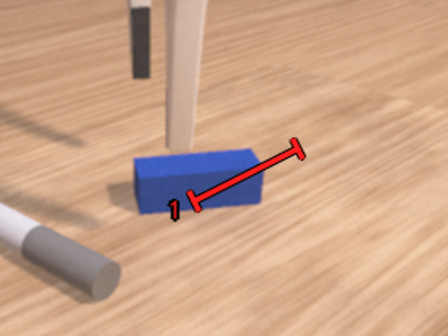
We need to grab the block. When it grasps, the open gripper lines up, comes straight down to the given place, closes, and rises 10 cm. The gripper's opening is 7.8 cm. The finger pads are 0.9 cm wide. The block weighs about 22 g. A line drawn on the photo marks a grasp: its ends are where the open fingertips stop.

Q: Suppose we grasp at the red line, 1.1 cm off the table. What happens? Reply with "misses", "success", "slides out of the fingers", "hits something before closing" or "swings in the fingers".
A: slides out of the fingers
